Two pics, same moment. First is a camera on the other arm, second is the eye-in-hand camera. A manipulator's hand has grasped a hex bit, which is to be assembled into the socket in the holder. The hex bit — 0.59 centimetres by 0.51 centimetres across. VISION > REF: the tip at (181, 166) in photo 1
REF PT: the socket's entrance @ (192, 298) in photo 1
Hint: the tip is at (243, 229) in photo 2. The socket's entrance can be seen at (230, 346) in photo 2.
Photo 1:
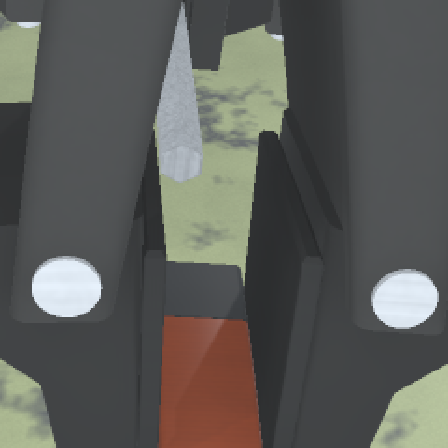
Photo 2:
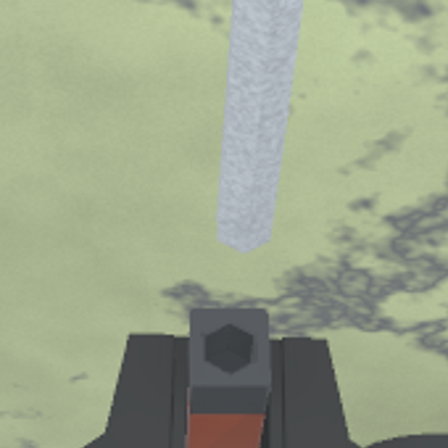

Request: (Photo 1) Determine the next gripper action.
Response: It's lined up and straight, so push it straight in.
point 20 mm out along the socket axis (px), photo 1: (183, 189)
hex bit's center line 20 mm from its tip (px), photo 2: (256, 103)
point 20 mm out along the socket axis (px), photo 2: (240, 256)
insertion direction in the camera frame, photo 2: [-0.02, 0.56, 0.83]
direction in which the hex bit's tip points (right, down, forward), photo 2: [-0.02, 0.56, 0.83]
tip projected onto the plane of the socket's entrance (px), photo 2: (230, 346)
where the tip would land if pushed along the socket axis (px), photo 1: (192, 298)
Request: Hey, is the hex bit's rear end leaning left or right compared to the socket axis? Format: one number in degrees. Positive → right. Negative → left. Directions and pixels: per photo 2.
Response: 0
